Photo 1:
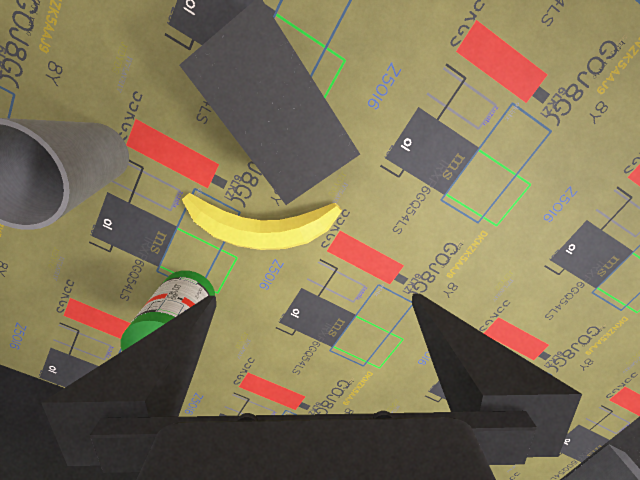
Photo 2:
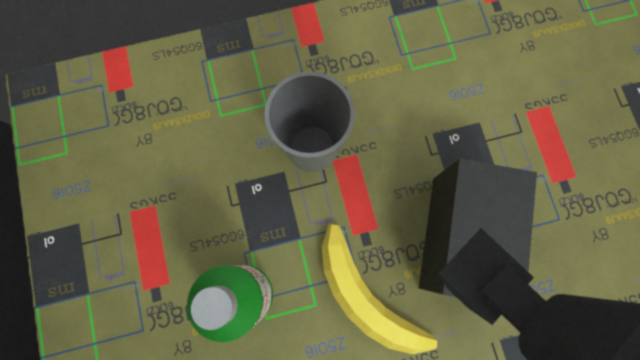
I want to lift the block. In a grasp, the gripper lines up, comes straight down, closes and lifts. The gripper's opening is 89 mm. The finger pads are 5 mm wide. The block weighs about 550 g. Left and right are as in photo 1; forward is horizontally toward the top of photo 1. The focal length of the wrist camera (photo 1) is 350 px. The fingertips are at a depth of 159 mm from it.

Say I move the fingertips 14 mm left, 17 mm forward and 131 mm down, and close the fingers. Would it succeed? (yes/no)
no
